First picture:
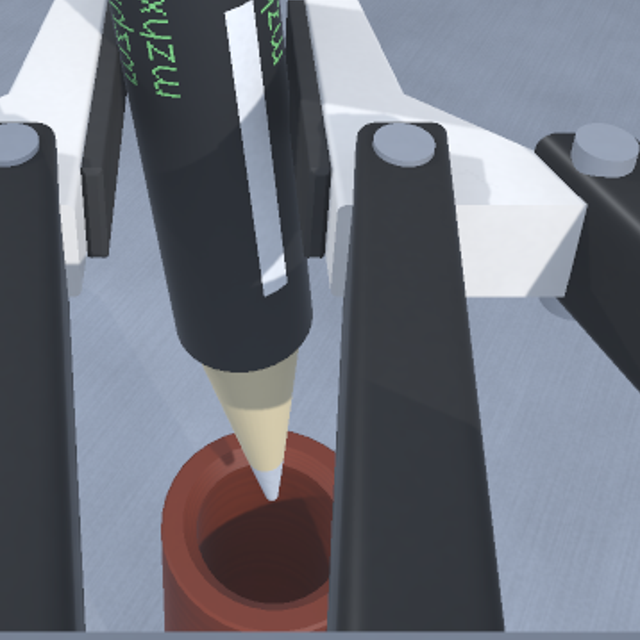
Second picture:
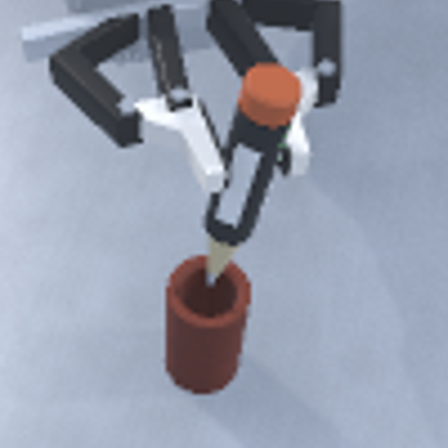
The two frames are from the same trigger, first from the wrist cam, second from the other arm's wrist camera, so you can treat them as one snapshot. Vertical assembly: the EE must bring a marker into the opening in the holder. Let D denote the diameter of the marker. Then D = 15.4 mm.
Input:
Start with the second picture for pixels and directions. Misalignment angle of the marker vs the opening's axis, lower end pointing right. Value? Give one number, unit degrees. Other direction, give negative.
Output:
-7
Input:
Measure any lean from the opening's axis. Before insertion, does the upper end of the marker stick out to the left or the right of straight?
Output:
right
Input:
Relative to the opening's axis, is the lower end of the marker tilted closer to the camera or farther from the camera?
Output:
Closer
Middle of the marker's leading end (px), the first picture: [271, 495]
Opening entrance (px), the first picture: [270, 521]
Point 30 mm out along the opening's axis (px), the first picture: [278, 367]
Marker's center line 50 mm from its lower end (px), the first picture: [226, 204]
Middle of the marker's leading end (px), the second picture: [210, 282]
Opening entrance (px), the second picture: [209, 289]
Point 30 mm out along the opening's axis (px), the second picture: [214, 241]
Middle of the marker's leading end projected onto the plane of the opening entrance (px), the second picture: [209, 290]
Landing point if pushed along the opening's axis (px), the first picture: [270, 519]
